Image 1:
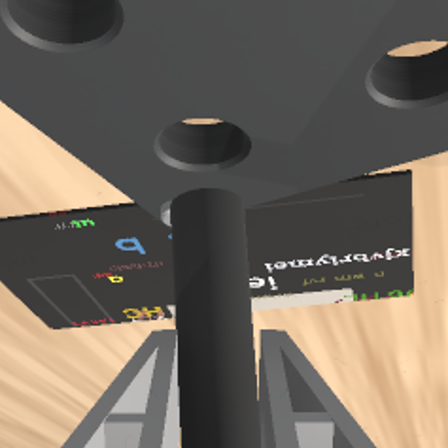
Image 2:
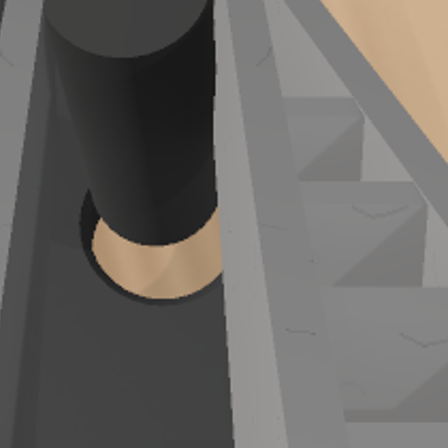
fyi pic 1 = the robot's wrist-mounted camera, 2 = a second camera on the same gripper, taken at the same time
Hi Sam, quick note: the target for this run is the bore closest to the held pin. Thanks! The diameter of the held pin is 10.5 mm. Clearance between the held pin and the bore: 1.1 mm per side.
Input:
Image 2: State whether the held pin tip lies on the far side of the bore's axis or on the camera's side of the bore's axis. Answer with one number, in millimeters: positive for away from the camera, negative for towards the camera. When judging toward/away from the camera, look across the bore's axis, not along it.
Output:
0.6
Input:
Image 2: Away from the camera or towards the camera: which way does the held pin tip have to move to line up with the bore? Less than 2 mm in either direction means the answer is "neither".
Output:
neither
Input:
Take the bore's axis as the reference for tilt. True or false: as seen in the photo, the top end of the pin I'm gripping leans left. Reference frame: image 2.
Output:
True
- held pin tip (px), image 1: [206, 206]
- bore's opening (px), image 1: [202, 146]
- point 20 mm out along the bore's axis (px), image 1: [204, 273]
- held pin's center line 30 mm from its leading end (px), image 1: [219, 409]
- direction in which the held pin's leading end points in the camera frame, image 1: [-0.06, -0.95, 0.32]
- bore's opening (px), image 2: [162, 223]
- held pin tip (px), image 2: [156, 182]
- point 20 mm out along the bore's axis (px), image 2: [161, 147]
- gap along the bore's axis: 9.4 mm
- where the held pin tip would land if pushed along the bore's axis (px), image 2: [157, 216]
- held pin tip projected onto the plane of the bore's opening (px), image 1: [205, 148]
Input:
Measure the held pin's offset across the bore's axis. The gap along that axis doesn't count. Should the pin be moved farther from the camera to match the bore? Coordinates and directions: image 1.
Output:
No
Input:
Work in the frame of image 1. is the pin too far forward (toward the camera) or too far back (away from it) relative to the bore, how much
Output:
too far back, 0.6 mm
